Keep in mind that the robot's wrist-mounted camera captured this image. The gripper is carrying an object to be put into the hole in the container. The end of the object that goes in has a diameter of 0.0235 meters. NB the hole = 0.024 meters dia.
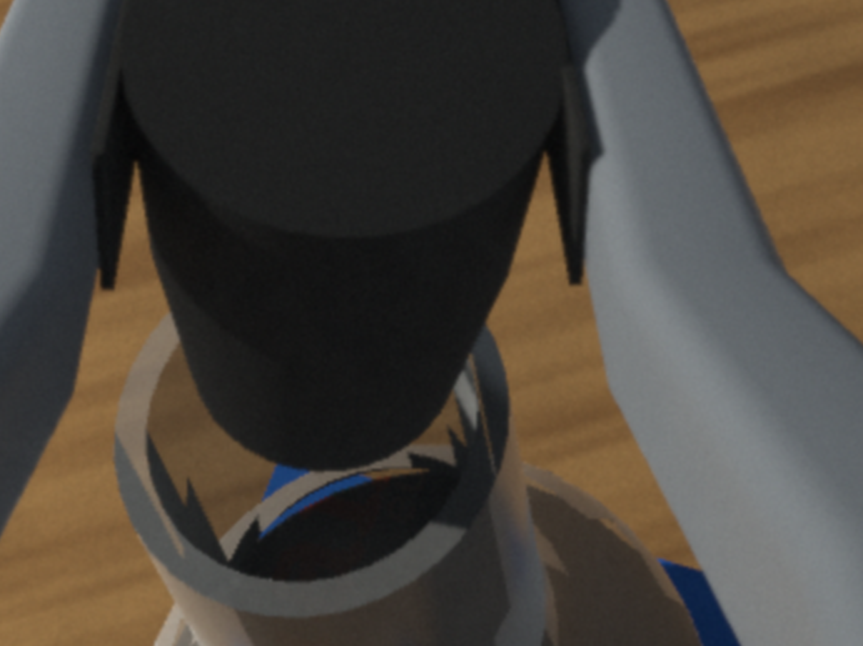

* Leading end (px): (325,340)
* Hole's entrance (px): (310,414)
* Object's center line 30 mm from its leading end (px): (341,100)
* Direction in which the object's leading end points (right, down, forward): [-0.07, 0.66, 0.75]
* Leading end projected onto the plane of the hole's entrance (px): (337,379)

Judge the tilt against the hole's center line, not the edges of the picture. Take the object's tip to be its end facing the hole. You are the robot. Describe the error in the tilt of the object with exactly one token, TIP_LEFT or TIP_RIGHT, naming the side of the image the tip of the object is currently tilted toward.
TIP_LEFT

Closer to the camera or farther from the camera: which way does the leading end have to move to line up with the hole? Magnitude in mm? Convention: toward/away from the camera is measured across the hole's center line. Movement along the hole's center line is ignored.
Closer, 1.9 mm

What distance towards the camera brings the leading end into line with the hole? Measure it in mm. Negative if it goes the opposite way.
1.9

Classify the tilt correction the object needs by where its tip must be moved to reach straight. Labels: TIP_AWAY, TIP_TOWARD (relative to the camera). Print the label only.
TIP_TOWARD

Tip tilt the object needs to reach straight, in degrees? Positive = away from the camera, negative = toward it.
-4.8°
